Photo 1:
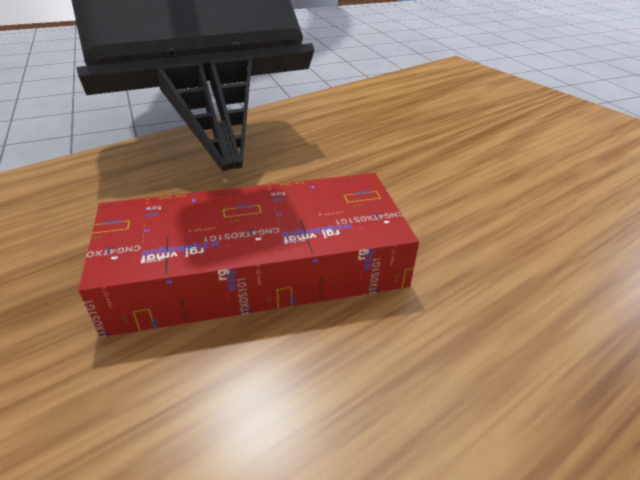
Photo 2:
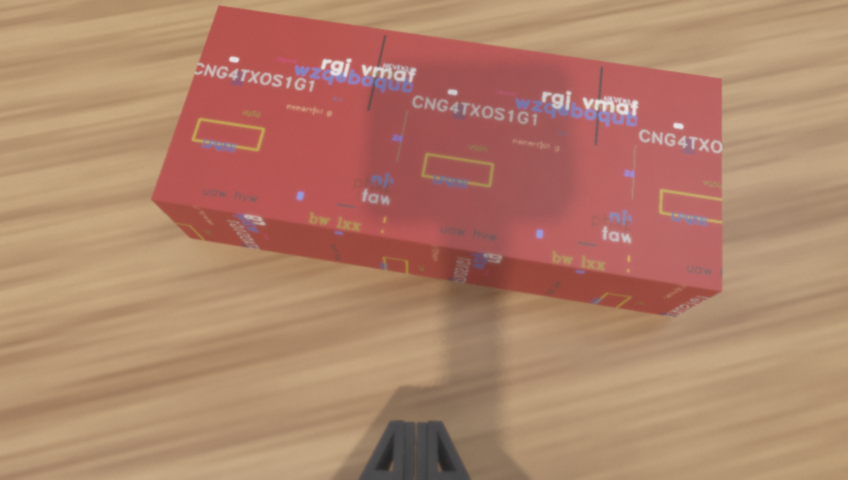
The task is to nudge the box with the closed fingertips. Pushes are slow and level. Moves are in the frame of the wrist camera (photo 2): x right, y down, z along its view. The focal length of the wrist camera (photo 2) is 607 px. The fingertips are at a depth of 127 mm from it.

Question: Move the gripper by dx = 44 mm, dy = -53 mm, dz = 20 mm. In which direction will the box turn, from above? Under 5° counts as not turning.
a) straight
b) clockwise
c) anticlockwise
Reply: c

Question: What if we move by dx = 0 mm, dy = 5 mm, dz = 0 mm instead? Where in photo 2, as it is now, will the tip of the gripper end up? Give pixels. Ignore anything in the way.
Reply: [415, 456]
